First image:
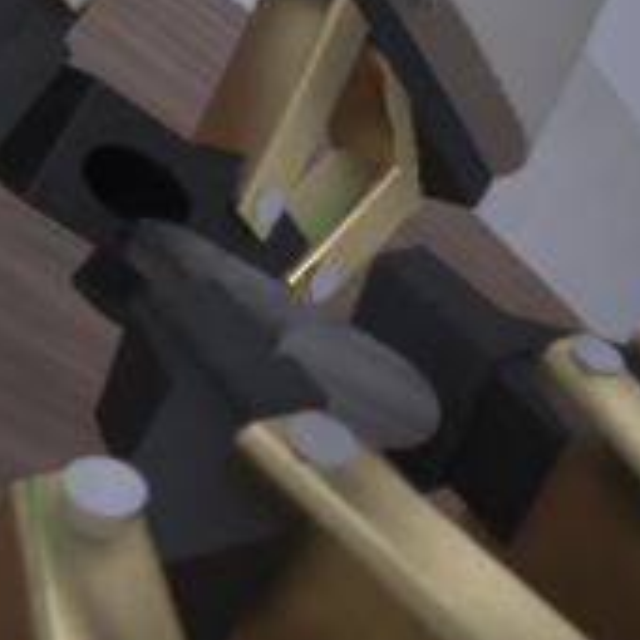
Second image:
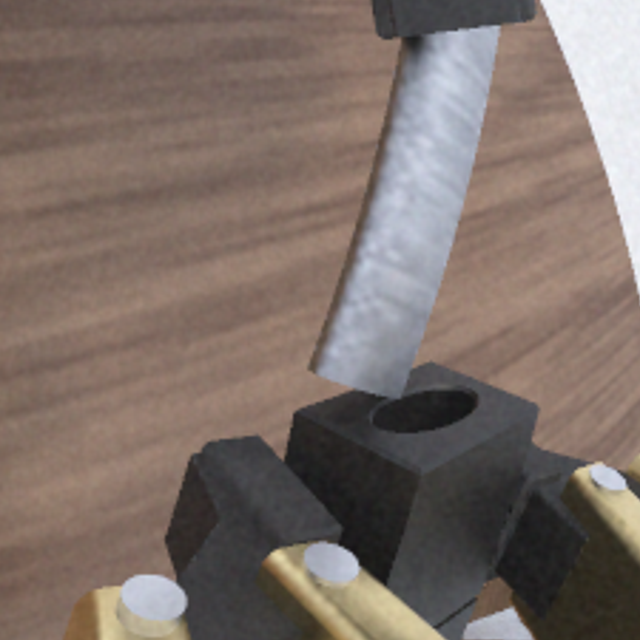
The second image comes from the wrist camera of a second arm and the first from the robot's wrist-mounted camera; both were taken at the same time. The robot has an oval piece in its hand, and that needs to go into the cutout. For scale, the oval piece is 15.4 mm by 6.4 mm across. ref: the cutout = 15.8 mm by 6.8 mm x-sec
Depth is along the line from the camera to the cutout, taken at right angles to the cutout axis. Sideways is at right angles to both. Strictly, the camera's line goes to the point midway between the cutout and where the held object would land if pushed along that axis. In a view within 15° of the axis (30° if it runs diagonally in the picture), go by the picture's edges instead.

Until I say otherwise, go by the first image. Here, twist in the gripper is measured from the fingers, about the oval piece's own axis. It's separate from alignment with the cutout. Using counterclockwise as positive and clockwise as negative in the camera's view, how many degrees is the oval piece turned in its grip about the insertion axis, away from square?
-27°

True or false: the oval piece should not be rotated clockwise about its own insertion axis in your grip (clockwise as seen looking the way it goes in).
True

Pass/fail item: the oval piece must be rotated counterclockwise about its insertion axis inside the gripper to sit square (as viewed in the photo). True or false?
True

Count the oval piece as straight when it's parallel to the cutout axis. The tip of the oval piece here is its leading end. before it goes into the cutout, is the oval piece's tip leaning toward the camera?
no

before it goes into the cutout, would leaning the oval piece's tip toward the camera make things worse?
no

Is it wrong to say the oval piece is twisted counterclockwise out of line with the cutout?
No

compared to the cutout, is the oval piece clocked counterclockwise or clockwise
counterclockwise

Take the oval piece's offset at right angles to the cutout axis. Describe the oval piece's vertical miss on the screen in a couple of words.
Too far down

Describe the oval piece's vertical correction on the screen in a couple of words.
Move it up

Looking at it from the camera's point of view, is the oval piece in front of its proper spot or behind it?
behind

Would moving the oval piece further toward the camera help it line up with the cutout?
Yes

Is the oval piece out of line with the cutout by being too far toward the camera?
No
